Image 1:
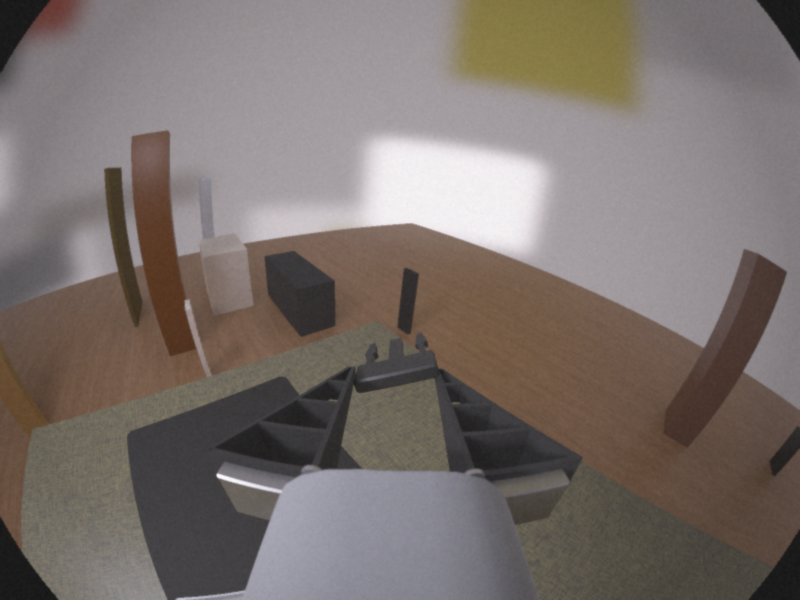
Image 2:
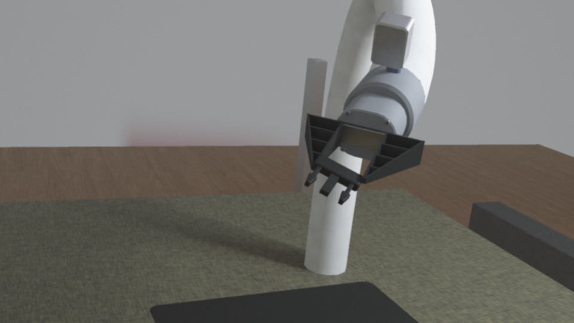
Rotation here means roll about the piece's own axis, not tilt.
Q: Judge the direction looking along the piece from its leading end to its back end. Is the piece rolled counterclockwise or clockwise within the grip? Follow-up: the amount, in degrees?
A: 15.5° clockwise
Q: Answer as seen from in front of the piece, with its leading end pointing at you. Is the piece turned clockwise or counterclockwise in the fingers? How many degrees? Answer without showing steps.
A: 15.5° clockwise
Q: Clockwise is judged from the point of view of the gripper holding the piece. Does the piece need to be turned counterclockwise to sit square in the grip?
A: no
